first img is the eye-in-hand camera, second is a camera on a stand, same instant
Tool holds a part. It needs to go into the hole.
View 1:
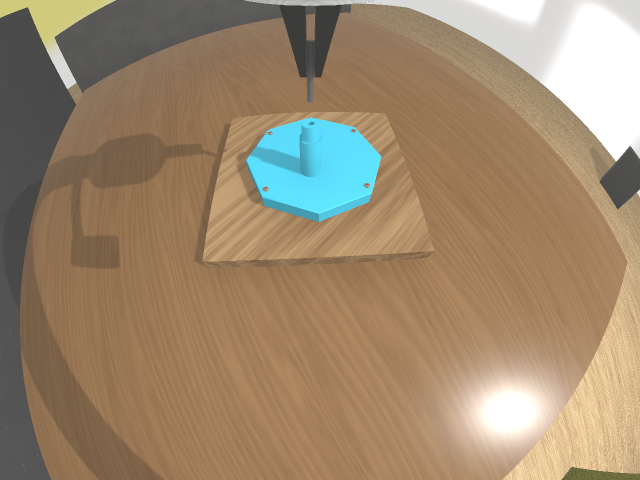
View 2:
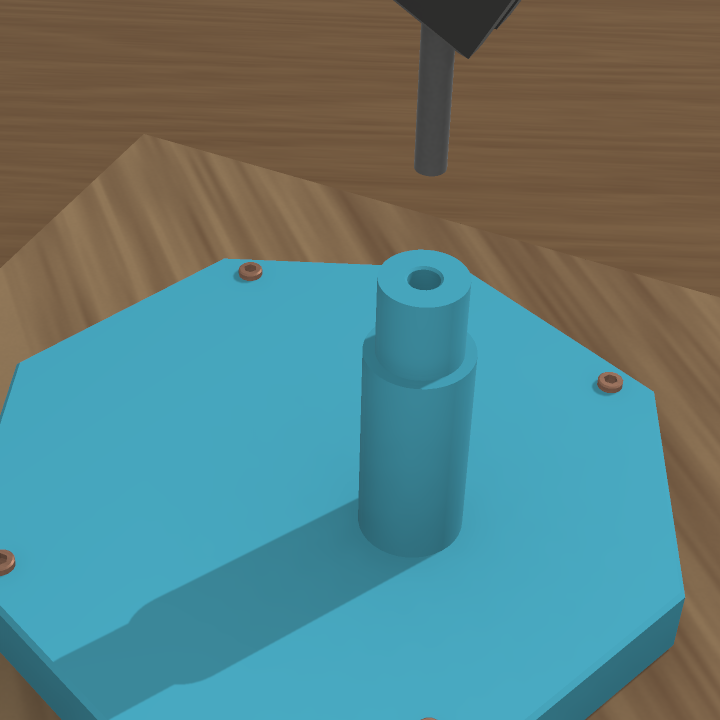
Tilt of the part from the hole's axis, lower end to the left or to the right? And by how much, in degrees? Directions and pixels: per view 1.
0°
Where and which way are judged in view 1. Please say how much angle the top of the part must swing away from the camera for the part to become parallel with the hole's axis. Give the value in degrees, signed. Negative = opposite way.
0
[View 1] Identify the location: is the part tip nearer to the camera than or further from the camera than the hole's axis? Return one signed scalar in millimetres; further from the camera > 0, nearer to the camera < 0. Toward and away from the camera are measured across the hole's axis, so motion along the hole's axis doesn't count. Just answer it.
0.0
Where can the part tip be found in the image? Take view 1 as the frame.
[310, 101]
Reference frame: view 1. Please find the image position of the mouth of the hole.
[310, 123]
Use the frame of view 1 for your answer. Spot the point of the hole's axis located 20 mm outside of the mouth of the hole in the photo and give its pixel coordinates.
[310, 101]
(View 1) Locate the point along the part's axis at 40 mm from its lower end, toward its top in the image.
[310, 51]
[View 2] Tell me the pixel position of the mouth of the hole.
[424, 278]
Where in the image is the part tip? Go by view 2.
[430, 167]
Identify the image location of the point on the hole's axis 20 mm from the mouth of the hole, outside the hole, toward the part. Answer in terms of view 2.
[430, 170]
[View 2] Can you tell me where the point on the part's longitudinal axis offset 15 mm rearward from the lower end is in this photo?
[435, 77]
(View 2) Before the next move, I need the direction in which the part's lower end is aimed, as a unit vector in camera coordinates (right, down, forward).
[-0.02, 0.75, 0.66]
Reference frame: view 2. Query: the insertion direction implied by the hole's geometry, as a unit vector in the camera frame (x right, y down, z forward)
[-0.02, 0.75, 0.66]
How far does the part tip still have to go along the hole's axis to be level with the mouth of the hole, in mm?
20.6 mm
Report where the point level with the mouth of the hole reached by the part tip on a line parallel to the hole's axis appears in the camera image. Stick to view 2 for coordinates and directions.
[423, 278]
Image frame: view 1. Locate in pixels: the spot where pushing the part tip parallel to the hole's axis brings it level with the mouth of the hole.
[310, 122]
